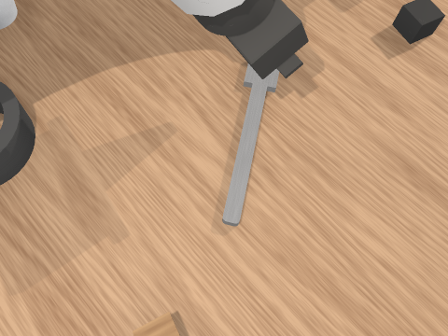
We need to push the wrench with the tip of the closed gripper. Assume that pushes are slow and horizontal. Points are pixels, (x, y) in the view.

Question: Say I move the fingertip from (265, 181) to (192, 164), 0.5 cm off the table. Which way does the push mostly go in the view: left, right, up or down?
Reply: left

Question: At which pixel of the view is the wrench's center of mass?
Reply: (250, 126)

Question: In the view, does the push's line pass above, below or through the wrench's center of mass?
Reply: Below it

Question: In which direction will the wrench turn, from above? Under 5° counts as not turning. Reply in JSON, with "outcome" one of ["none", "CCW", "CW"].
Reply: {"outcome": "CW"}
